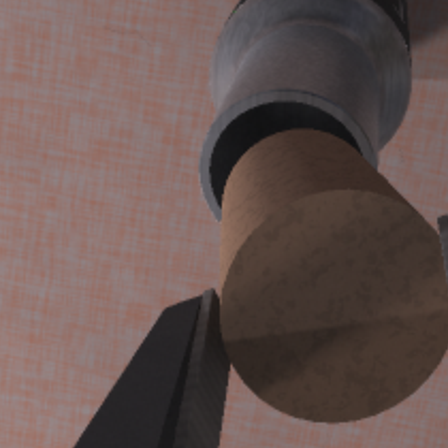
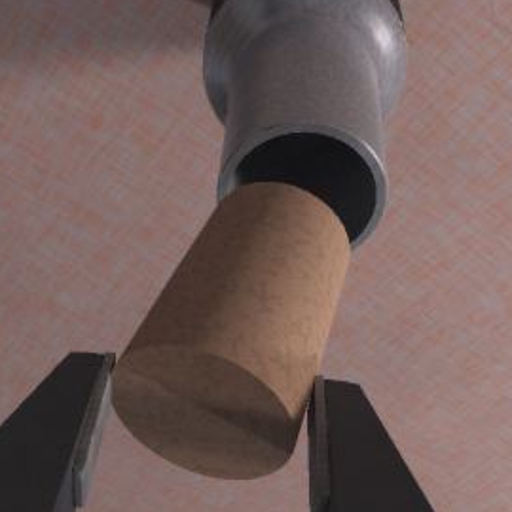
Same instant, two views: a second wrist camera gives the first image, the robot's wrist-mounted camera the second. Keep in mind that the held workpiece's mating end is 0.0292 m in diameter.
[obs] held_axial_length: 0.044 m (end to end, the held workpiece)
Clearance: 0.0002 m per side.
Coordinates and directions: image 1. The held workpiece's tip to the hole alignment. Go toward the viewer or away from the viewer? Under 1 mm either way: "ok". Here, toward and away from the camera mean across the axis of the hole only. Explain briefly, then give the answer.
Image 1: tip at [300, 205], hole at [287, 175]
Image 2: tip at [279, 243], hole at [301, 199]
Let g be the gap along the axis, d the offset away from image 1's camera, and s the offset to the right in image 1
s ≈ 3.5 mm
In image 1 it looks 4.5 mm out along the axis: 0.42 g + 0.91 d - 0.02 s = 4.5
In image 2 it looks 8.0 mm out along the axis: 0.55 g - 0.63 d - 0.54 s = 8.0
Solving: g = 15.5 mm, d = -2.1 mm
Answer: away
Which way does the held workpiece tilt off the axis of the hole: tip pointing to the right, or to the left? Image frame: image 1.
left
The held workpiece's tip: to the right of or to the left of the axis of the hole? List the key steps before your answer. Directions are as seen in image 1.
Tip at [300, 205], hole at [287, 175]
Gap along the axis ≈ 15.4 mm
Pushed straight in, it lands at [307, 168]
Its miss has a component of 18.7 px to the right
Scale that way ≈ 5.33 px/mm
Offset = 18.7 / 5.33 = 3.5 mm
Answer: right
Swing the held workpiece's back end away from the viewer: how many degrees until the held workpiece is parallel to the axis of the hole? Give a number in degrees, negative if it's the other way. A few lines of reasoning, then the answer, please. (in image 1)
Tip at [300, 205]
30 mm back along its center line: [325, 267]
If it were straight, that would be at [282, 299]
The difference has a component of 36.3 px toward the viewer
At about 6.29 px/mm, that's 36.3 / 6.29 = 5.8 mm
Its back end leans asin(5.8 / 30) = 11° that way, so its tip points away from the viewer
Answer: 11
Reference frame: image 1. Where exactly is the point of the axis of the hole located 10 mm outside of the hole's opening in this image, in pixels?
[281, 198]
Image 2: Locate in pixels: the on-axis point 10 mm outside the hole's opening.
[301, 229]
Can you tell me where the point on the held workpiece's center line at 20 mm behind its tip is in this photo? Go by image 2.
[246, 314]
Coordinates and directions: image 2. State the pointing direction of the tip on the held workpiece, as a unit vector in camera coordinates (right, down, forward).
[0.33, -0.72, 0.61]
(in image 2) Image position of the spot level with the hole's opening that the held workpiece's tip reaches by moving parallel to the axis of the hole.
[281, 196]
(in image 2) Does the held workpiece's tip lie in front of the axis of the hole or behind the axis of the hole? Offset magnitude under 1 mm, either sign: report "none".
none
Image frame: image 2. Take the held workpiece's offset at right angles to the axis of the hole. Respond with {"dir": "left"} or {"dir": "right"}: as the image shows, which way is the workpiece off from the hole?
{"dir": "left"}
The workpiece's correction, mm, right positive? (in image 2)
4.0 mm
